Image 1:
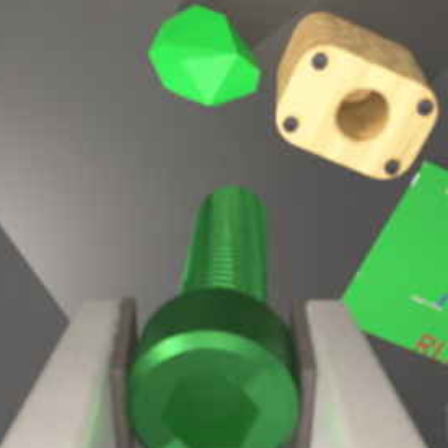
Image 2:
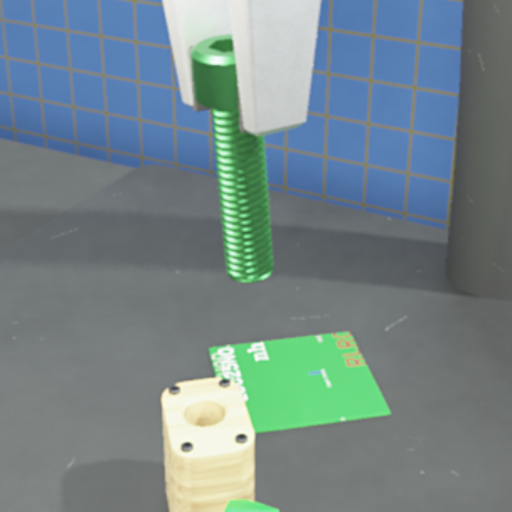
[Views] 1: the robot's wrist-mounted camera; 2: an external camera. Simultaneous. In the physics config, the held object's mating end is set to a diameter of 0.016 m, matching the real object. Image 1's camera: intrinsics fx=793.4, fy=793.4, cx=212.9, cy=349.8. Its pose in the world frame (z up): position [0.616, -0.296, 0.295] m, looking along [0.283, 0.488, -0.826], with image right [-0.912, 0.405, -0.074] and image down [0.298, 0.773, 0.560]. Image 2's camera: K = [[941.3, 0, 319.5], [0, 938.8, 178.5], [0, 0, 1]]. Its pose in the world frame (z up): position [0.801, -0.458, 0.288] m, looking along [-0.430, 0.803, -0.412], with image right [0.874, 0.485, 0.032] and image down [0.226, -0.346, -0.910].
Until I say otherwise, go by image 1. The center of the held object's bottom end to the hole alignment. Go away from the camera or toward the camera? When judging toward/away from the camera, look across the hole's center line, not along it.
away
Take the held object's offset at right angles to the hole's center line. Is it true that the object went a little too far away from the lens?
No
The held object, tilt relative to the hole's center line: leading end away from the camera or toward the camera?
away
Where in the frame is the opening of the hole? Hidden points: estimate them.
(364, 116)
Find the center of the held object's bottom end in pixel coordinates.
(232, 218)
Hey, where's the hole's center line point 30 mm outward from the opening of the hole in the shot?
(373, 150)
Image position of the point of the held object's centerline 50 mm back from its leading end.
(220, 320)
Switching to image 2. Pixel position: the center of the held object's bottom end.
(250, 271)
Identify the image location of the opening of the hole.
(204, 411)
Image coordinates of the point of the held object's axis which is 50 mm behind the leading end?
(238, 133)
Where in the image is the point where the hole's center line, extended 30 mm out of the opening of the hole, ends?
(203, 348)
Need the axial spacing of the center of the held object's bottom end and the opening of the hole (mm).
82 mm
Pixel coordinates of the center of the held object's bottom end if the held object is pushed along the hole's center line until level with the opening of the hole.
(249, 465)
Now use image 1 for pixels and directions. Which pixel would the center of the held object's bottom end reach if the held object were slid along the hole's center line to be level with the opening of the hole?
(246, 106)
